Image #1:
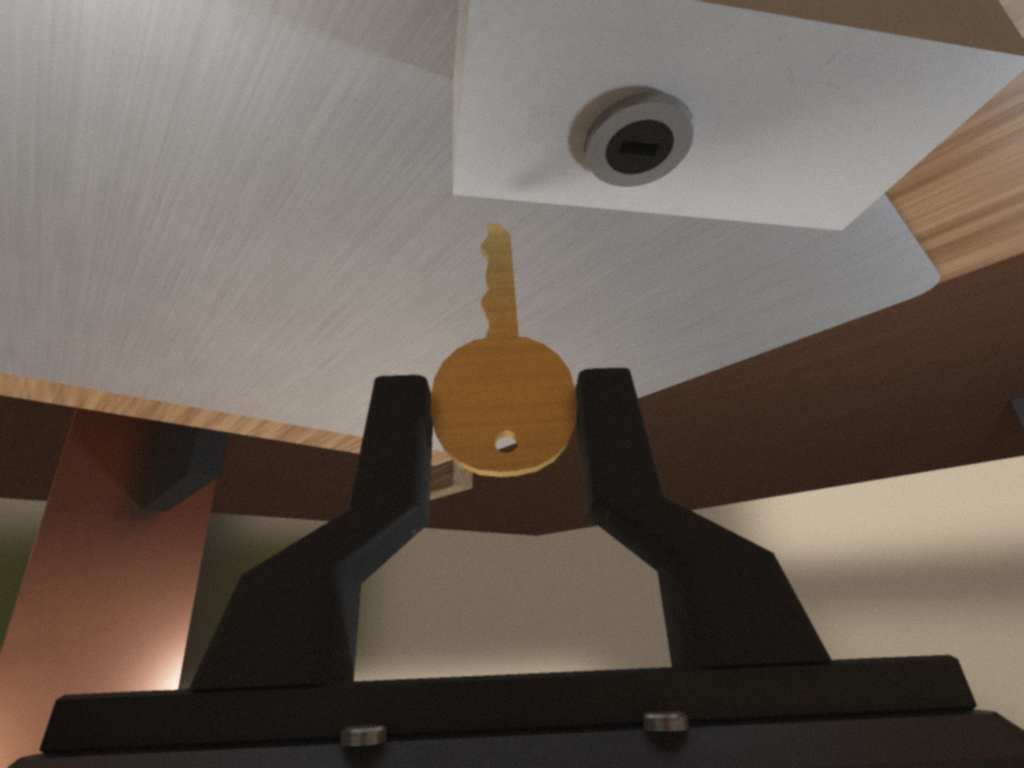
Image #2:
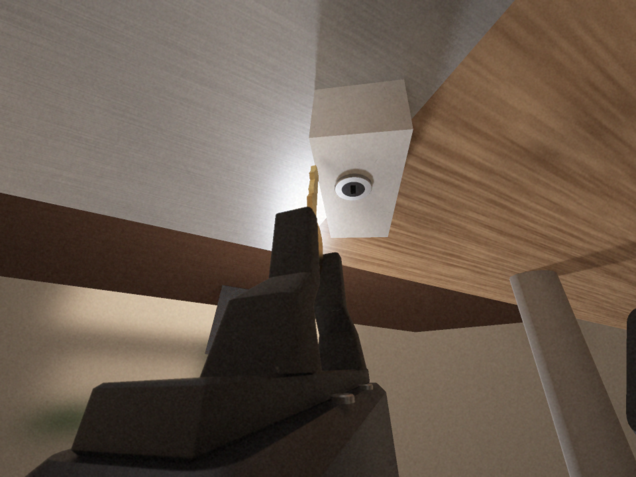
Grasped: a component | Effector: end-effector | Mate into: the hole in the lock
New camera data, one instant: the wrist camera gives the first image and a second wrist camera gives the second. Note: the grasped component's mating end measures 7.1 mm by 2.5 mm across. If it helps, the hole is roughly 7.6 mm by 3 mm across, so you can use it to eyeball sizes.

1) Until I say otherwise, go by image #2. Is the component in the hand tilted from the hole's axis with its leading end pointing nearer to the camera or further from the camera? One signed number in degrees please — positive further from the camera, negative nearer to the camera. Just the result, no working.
-1
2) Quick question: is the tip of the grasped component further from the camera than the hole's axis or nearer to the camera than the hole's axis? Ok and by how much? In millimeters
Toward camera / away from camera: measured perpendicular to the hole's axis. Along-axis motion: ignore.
24.6 mm nearer
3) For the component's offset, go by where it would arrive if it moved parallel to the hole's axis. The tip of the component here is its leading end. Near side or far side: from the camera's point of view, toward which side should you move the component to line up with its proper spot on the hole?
Far side
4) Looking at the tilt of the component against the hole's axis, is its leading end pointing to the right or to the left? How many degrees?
1° left
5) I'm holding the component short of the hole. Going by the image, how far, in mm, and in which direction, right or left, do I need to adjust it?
20.3 mm, right
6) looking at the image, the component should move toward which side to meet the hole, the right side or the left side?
the right side
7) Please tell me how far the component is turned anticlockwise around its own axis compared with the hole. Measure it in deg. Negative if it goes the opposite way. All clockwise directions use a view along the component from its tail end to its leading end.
10
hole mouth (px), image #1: (639, 148)
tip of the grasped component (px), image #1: (492, 227)
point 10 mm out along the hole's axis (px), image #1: (646, 188)
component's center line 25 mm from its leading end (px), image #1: (499, 330)
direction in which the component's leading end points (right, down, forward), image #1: [-0.06, -0.91, 0.40]
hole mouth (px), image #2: (353, 189)
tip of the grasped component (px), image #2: (314, 167)
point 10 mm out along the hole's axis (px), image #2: (353, 204)
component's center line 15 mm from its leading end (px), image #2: (312, 193)
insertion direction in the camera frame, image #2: [0.06, -0.89, 0.46]
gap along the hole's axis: 7.4 mm
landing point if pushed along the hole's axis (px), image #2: (315, 155)
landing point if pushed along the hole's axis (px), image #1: (491, 200)
